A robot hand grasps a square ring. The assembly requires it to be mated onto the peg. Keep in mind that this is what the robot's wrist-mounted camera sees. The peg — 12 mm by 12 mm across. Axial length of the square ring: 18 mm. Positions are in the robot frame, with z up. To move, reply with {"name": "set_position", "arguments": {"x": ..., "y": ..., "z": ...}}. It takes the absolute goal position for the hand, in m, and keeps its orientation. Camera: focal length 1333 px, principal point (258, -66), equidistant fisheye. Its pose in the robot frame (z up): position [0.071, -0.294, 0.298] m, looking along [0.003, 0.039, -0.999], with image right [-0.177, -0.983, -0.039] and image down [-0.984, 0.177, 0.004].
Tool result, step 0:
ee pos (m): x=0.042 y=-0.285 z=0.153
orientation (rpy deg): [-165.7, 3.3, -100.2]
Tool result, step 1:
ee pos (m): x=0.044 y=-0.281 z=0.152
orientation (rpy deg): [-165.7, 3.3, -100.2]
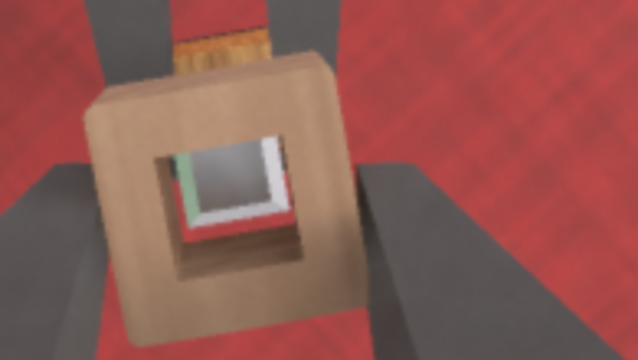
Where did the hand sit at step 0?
x=0.042 y=-0.285 z=0.153
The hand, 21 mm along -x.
{"name": "set_position", "arguments": {"x": 0.023, "y": -0.281, "z": 0.152}}
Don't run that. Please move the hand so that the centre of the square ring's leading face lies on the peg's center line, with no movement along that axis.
{"name": "set_position", "arguments": {"x": 0.044, "y": -0.281, "z": 0.152}}
